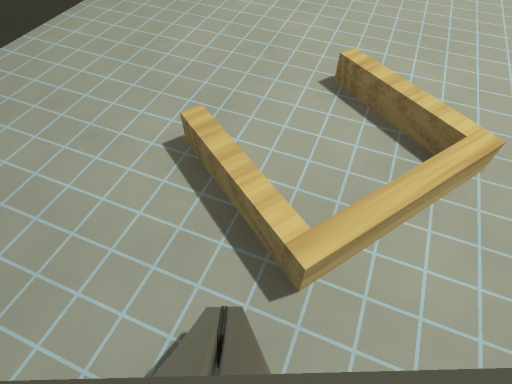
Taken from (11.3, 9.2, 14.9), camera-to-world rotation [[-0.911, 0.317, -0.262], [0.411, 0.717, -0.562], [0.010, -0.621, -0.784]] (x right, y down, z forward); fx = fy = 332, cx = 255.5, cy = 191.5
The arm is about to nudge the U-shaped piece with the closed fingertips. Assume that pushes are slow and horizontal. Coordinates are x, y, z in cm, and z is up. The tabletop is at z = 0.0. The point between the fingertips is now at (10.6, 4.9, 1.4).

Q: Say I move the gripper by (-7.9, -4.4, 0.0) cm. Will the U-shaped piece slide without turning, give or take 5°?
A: Yes

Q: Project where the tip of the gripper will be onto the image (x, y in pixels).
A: (334, 181)
